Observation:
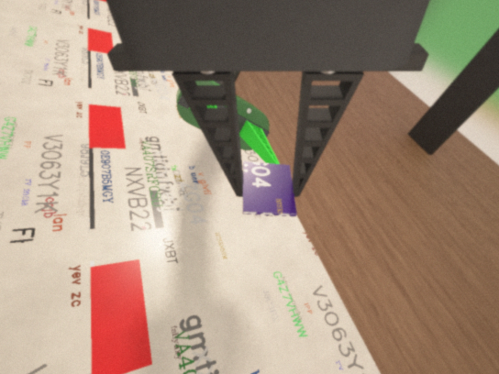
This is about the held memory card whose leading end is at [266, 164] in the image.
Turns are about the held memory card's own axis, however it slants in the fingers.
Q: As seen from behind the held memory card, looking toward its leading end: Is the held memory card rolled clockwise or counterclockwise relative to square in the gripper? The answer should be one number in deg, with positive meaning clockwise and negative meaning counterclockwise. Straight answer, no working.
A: +9
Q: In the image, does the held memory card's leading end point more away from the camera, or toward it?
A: away
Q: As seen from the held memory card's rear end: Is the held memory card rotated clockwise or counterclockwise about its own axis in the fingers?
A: clockwise
